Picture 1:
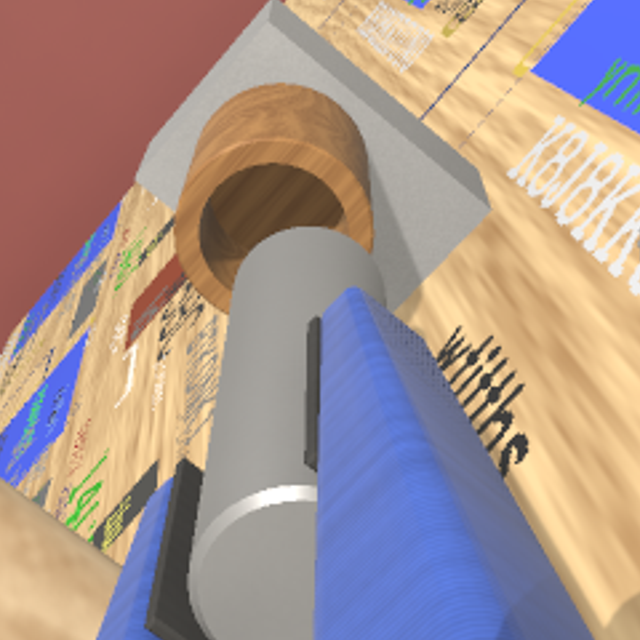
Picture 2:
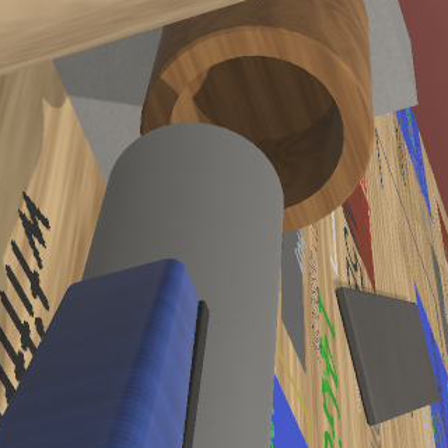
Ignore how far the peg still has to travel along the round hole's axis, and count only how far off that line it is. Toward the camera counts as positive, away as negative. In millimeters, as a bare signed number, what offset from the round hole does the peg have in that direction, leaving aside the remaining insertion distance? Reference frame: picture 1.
-3.9
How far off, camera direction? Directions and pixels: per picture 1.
3.9 mm too far from the camera.
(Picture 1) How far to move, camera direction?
3.9 mm toward the camera.
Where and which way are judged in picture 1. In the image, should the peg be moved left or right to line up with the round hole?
Left
